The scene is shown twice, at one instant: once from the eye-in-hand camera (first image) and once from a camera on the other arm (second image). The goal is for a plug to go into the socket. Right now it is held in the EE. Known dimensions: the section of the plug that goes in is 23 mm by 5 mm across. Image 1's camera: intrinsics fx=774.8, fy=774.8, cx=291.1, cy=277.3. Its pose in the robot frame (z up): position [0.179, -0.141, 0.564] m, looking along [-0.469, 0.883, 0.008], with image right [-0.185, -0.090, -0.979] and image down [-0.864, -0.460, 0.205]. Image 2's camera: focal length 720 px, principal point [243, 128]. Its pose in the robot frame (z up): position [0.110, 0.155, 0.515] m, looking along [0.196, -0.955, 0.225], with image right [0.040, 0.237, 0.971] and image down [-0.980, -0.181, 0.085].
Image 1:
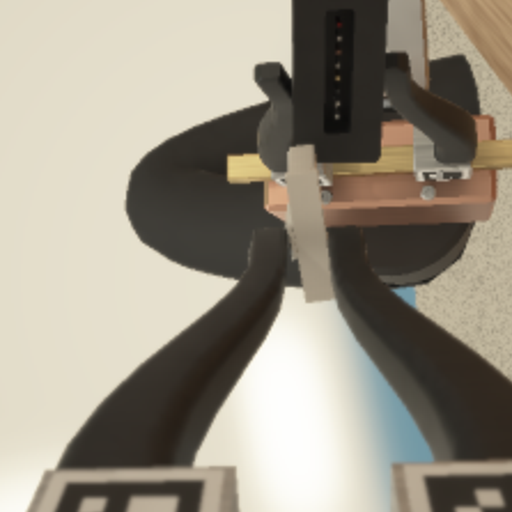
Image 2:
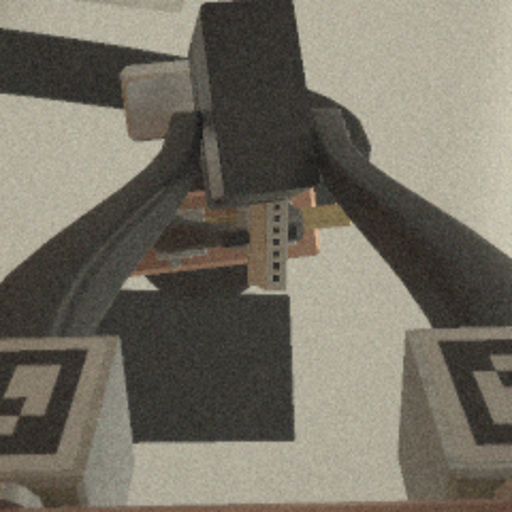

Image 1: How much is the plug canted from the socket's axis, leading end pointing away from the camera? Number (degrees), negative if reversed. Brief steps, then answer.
If it were straight, the plug would be seen about 23° from end-on
It's seen about 19° from end-on
Its back end leans 23 - 19 = 4° towards the camera, so its leading end points away from the camera
So: 4
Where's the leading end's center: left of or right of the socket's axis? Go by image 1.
Left
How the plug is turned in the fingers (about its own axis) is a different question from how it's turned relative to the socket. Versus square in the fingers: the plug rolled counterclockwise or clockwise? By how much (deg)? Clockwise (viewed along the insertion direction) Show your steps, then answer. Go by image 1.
Across its leading end, its midline runs from [297, 202] to [321, 198]
Square in the fingers, that would run from [297, 200] to [321, 199]
So it's rolled about 7° counterclockwise
So: Counterclockwise, 7°
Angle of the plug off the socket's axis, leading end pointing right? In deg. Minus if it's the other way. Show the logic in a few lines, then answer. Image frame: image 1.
Leading end at [309, 200]
20 mm back along its center line: [310, 236]
If it were straight, that would be at [312, 243]
The difference has a component of 0.5 px left
At about 5.57 px/mm, that's 0.5 / 5.57 = 0.1 mm
Its back end leans asin(0.1 / 20) = 0° that way
So: 0
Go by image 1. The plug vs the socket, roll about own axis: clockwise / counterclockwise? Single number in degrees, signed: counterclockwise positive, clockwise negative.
8
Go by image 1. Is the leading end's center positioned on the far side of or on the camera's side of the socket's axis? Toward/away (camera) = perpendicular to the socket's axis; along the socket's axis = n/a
Far side
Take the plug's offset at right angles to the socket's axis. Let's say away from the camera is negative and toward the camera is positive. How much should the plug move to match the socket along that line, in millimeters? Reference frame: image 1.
+24.0 mm
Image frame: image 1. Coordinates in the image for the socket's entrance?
[338, 74]
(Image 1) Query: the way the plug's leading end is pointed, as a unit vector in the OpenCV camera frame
[0.01, -0.41, 0.91]
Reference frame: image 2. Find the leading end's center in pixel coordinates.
[276, 236]
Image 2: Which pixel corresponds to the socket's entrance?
[236, 123]
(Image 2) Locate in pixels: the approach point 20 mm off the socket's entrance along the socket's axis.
[225, 139]
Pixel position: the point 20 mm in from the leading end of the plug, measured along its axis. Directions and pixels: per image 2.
[260, 234]
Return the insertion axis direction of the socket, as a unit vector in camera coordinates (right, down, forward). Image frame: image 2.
[0.15, -0.19, -0.97]
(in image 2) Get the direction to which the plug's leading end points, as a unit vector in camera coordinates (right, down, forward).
[0.15, -0.12, -0.98]
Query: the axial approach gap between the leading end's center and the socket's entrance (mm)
1.8 mm
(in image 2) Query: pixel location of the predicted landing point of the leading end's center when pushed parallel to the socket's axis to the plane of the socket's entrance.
[278, 236]
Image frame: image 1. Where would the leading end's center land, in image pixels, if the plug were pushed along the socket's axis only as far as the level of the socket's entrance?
[309, 196]
